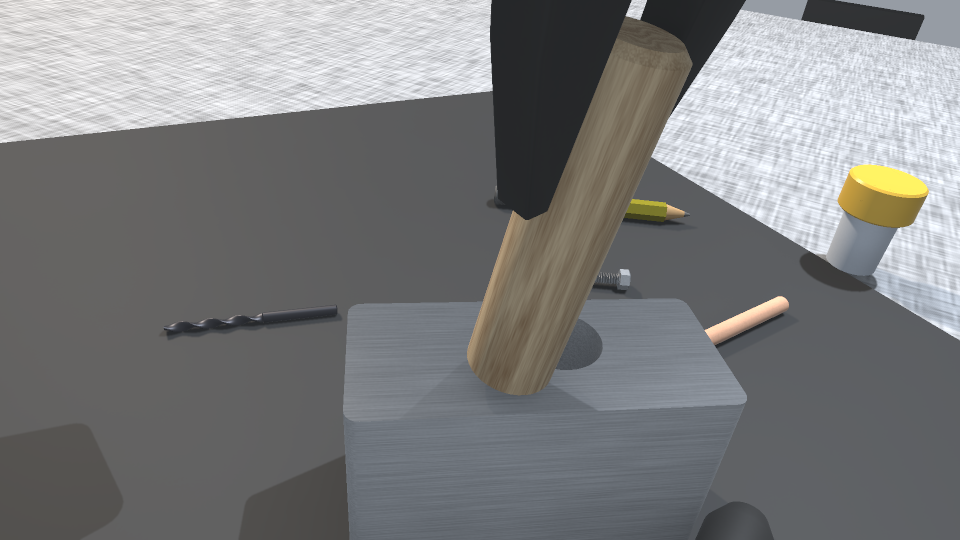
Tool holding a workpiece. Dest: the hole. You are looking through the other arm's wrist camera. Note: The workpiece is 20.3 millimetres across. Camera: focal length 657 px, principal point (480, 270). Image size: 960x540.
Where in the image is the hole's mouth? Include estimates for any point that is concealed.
(558, 339)

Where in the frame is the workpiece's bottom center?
(507, 367)

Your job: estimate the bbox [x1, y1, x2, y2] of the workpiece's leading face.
[473, 342, 540, 394]

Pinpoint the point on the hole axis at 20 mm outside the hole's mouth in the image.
(570, 274)

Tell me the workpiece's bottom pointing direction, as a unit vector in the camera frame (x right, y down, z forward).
[-0.24, 0.77, 0.59]

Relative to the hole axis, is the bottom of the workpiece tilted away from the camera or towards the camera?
away

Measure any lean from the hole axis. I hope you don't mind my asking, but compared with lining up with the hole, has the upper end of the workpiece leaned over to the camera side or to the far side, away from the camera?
Camera side

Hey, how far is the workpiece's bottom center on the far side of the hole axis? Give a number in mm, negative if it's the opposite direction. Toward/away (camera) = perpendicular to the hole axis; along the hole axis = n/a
-16.9

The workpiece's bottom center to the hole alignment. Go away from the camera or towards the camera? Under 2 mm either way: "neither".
away

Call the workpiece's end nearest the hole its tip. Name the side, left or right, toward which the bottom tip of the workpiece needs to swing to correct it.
right
